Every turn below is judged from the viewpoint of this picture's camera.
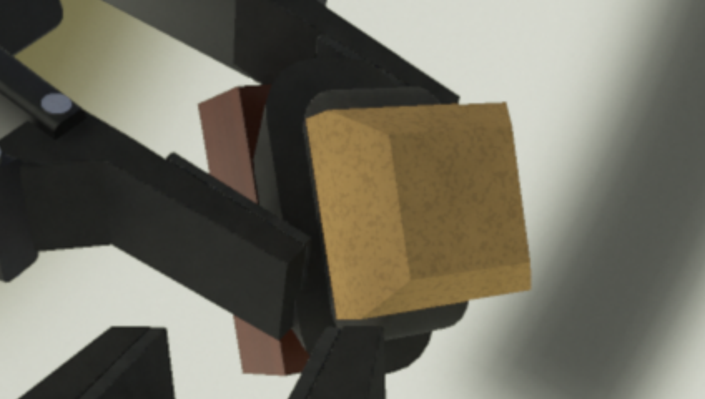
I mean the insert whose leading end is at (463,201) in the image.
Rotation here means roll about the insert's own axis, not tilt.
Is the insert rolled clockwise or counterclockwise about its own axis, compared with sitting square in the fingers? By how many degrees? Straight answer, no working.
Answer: 32 degrees clockwise
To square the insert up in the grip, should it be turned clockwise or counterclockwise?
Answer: Counterclockwise
